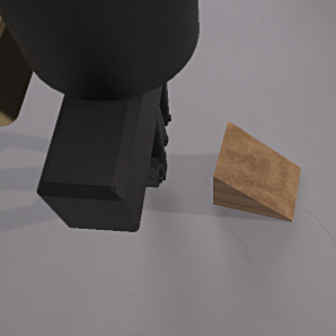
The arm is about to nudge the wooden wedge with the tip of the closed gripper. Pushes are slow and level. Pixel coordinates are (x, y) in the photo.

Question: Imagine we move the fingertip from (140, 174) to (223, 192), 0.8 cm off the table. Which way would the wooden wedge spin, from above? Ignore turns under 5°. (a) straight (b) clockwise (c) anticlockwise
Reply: c
